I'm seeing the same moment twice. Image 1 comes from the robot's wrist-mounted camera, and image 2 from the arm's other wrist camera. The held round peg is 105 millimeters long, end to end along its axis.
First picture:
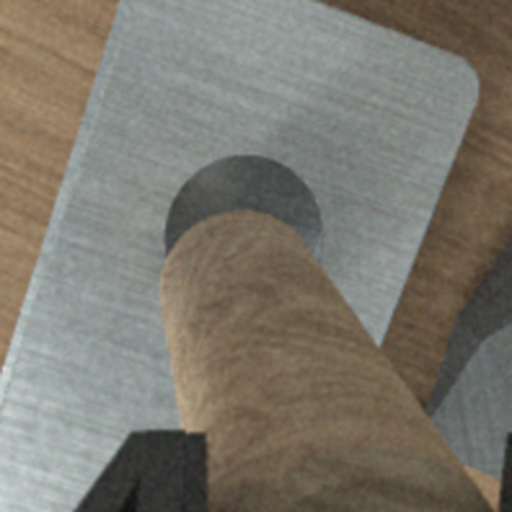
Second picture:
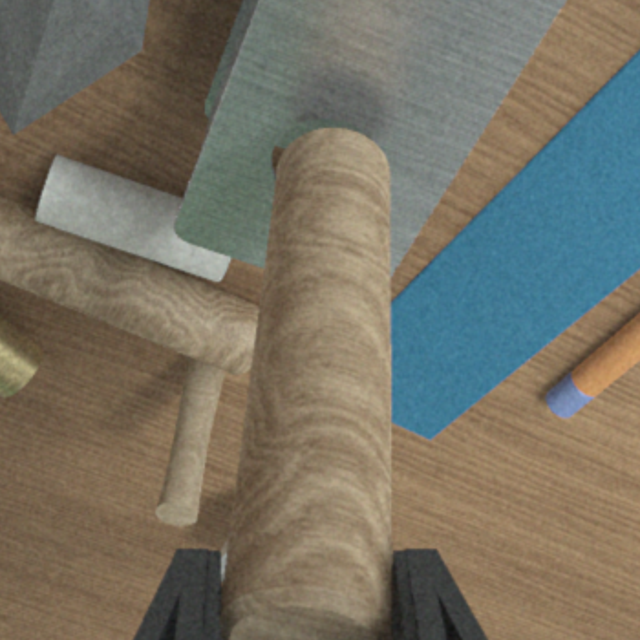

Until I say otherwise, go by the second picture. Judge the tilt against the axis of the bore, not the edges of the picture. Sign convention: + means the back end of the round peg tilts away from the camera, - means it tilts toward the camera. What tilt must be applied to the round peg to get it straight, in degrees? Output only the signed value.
+2

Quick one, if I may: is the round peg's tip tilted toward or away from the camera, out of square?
Away

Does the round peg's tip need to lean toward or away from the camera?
It needs to lean toward the camera.

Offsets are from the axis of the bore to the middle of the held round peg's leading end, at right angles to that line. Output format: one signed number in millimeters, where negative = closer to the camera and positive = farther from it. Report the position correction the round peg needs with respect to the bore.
6.0

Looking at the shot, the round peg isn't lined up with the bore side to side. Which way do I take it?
Left
